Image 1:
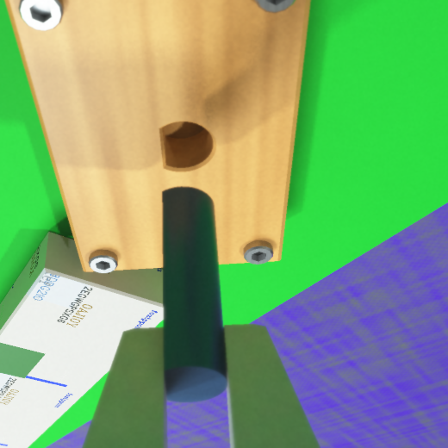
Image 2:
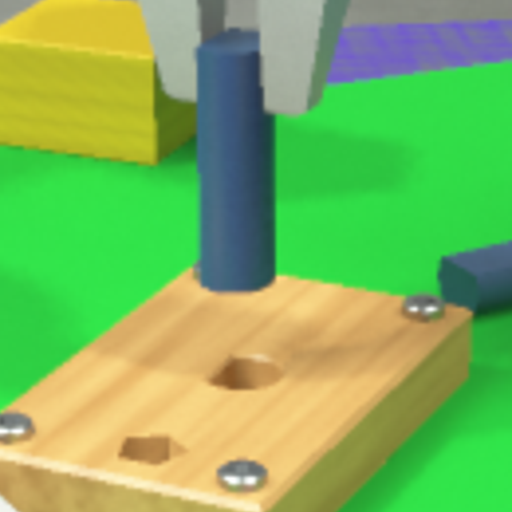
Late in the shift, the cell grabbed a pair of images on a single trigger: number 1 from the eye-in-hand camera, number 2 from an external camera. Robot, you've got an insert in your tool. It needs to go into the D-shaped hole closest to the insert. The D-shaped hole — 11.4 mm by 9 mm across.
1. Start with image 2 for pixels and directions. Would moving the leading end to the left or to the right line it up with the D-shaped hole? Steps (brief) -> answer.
Leading end at (235,278), D-shaped hole at (242,371)
Gap along the axis ≈ 14.1 mm
Pushed straight in, it lands at (235,373)
Its miss has a component of 6.5 px to the left
Scale that way ≈ 7.17 px/mm
Offset = 6.5 / 7.17 = 0.9 mm
Answer: Right

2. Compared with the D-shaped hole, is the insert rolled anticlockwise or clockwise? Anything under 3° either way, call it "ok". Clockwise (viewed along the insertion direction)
ok

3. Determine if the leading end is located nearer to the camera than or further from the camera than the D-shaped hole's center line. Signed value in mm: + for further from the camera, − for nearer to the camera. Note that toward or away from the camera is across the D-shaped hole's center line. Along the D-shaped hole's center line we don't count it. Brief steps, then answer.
Image 2: leading end at (235,278), D-shaped hole at (242,371)
Image 1: leading end at (182,208), D-shaped hole at (182,147)
Let g be the gap along the axis, d the offset away from image 2's camera, and s the offset to the right in image 2
s ≈ -0.9 mm
In image 2 it looks 12.6 mm out along the axis: 0.91 g + 0.41 d = 12.6
In image 1 it looks 10.3 mm out along the axis: 0.68 g - 0.66 d - 0.33 s = 10.3
Solving: g = 14.1 mm, d = -0.6 mm
Answer: -0.6

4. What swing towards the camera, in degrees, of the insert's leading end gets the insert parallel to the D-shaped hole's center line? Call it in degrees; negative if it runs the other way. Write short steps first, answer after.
If it were straight, the insert would be seen about 68° from end-on
It's seen about 68° from end-on
Its tail end leans 68 - 68 = 0°
Answer: 0
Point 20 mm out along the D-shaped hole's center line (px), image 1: (186,231)
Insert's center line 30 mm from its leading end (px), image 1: (187,365)
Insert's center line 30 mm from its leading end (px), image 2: (233,63)
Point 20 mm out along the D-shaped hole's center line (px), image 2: (242,236)
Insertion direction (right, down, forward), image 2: [0.01, 0.86, 0.51]
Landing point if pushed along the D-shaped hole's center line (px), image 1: (179,151)

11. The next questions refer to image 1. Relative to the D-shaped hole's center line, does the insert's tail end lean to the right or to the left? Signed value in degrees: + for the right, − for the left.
0

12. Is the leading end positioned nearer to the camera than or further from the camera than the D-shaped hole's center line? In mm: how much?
Further, 1.0 mm

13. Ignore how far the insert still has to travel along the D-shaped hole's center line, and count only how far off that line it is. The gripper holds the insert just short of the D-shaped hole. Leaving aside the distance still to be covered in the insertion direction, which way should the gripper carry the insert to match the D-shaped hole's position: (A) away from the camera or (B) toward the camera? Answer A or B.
B
